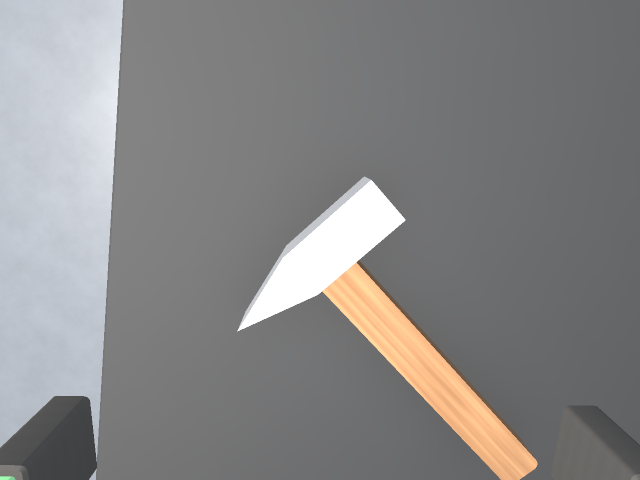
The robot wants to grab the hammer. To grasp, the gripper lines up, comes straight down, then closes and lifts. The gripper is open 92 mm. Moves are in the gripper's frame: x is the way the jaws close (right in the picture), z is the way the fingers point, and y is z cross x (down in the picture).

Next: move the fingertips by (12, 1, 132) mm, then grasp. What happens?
It's held firmly, and lifts cleanly.

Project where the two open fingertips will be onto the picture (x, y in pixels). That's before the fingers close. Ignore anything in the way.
(254, 258) and (427, 263)

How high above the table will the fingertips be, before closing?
15 mm
